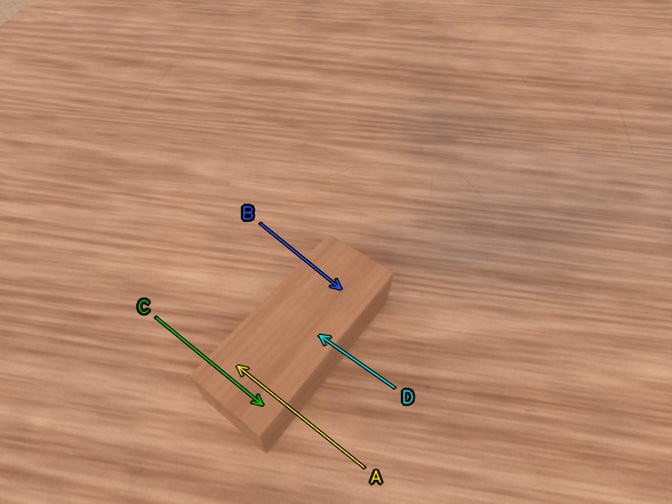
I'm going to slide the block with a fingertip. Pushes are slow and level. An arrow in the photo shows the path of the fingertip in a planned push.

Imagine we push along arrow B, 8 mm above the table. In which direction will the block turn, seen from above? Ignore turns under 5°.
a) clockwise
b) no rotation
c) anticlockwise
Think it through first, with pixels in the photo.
The push goes from (260, 223) to (340, 288).
In the photo, it goes mostly right.
The center of mass is at (300, 334). Projected to the push's height, it's at (300, 339).
The push's line passes above the center of mass.
Pushing right, above the center of mass, turns it clockwise.
Answer: a
